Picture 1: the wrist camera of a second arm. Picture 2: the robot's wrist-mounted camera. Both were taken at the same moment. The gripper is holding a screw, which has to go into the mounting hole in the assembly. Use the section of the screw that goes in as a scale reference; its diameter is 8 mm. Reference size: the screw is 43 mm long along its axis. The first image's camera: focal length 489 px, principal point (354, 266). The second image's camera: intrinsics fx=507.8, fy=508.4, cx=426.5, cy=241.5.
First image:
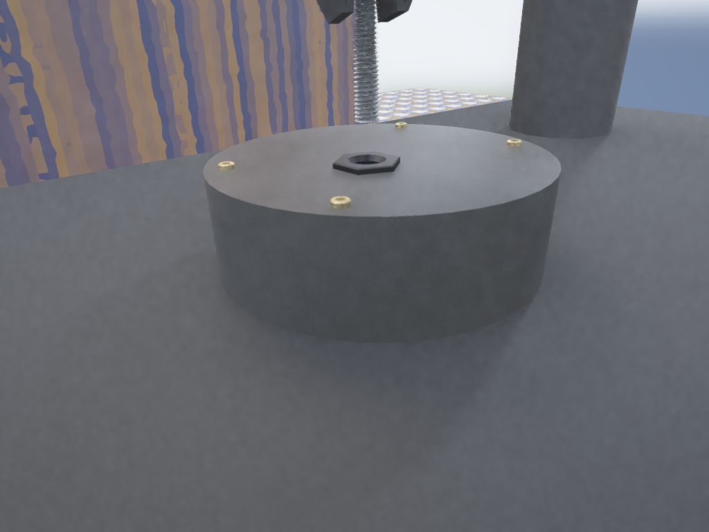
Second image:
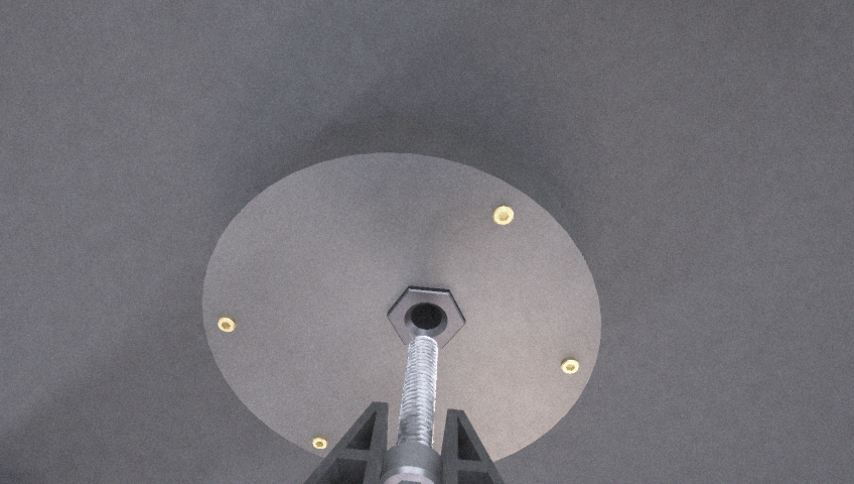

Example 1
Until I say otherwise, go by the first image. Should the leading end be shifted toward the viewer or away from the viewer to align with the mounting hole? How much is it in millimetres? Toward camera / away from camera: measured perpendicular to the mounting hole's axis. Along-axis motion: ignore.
Away, 0.4 mm
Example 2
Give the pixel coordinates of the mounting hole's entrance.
(366, 159)
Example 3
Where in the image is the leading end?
(367, 121)
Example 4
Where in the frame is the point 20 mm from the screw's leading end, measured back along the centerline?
(366, 52)
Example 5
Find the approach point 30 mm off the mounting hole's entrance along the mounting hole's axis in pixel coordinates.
(365, 59)
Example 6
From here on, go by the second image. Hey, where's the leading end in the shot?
(423, 346)
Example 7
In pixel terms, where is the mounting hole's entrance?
(426, 320)
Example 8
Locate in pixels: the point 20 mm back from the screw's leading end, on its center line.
(418, 402)
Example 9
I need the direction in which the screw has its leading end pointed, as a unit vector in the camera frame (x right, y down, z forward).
[0.05, -0.47, 0.88]
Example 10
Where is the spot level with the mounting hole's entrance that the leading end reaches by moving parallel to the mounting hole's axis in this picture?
(426, 319)
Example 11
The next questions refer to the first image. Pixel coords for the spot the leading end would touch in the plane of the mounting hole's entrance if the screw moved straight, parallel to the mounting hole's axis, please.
(367, 159)
